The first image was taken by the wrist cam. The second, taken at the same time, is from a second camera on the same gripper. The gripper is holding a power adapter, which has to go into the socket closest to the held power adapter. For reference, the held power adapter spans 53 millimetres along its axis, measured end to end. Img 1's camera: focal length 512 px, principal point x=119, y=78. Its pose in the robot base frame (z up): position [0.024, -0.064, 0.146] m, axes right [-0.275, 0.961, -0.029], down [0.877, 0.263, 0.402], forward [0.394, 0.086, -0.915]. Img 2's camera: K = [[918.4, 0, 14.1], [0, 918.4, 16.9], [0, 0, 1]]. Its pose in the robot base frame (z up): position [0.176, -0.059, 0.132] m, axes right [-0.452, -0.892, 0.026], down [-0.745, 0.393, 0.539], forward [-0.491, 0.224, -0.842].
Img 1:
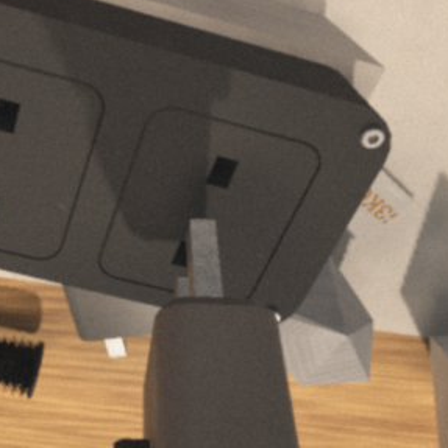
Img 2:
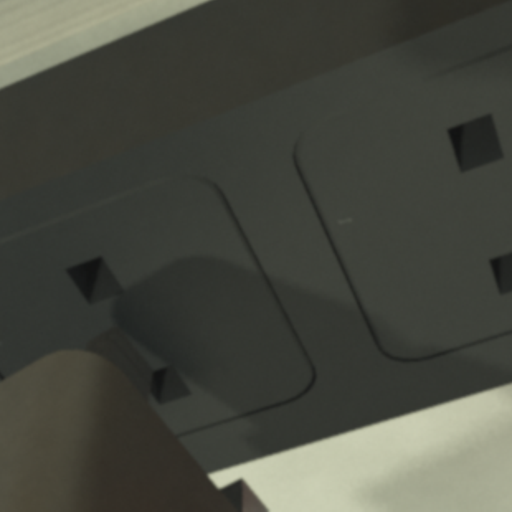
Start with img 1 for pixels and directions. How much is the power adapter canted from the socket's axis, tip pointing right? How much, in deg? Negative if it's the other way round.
5
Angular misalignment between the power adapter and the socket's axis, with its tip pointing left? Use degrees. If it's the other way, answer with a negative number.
-5
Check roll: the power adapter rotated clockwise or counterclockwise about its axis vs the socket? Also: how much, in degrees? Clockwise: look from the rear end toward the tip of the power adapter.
Counterclockwise, 15°
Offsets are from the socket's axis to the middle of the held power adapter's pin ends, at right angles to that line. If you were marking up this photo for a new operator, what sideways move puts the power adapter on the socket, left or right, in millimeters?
Right, 3.4 mm
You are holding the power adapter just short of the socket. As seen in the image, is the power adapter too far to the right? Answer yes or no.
No
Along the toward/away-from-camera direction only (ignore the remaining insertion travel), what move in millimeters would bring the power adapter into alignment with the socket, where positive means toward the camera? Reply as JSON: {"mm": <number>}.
{"mm": -2.0}
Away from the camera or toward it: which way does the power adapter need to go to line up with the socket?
away
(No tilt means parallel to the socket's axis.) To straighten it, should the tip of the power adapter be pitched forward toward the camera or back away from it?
The tip should be pitched back away from the camera.
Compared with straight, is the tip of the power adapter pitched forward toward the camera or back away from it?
The tip is pitched forward toward the camera.
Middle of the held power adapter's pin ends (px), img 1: x=192, y=256
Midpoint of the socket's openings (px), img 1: x=203, y=215
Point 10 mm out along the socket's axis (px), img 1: x=209, y=249
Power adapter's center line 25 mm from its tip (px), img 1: x=203, y=417
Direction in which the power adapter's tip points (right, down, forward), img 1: [0.04, -0.71, 0.70]
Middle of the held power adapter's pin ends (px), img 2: x=183, y=427
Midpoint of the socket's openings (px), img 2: x=132, y=335
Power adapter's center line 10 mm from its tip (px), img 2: x=178, y=498
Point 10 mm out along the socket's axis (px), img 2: x=144, y=409
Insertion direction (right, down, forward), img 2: [-0.03, -0.54, 0.84]
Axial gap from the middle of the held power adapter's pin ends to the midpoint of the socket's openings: 13.3 mm
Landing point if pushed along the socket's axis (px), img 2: x=163, y=326
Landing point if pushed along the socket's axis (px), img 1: x=185, y=209
